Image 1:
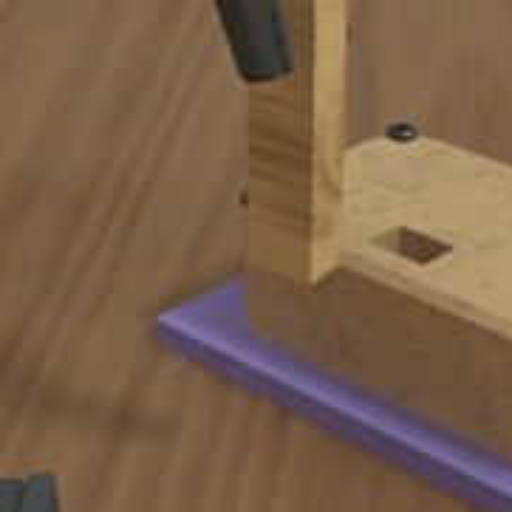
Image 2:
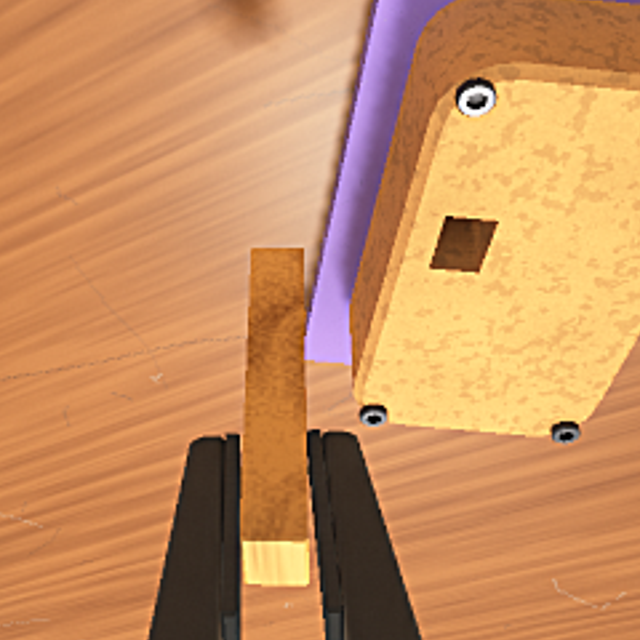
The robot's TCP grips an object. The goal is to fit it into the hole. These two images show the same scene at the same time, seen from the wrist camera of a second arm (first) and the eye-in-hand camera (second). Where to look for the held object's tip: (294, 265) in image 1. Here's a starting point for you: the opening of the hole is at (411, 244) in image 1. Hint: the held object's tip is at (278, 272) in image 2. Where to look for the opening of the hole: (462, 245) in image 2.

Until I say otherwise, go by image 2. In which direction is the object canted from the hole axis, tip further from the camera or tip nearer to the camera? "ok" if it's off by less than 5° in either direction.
ok
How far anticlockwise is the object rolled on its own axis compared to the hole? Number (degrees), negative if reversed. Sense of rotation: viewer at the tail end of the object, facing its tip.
9
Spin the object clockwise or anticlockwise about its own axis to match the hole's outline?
clockwise
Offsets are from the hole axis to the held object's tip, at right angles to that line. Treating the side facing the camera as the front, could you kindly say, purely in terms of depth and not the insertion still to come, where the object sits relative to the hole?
In front of it
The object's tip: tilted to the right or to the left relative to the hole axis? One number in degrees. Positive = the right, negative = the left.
0
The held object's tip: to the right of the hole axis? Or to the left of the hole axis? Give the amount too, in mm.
left, 33.4 mm
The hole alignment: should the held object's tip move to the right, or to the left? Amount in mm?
right, 33.4 mm
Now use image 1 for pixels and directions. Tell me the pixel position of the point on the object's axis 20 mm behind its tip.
(295, 156)
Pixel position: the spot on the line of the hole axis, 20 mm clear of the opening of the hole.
(415, 145)
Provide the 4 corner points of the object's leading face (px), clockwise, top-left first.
(251, 265), (278, 247), (337, 265), (310, 285)
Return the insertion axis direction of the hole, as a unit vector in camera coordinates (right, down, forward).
[-0.01, 0.92, 0.39]
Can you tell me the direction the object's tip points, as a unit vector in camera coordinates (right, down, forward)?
[-0.01, 0.92, 0.39]
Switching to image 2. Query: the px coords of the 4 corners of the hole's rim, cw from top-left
(445, 215), (499, 220), (479, 273), (428, 268)
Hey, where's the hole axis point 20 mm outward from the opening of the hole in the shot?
(478, 326)
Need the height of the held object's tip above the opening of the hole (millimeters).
9.4 mm
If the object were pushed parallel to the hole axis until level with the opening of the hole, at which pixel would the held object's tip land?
(278, 236)
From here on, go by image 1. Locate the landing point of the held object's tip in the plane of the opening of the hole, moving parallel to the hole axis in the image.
(293, 315)
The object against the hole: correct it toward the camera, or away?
away
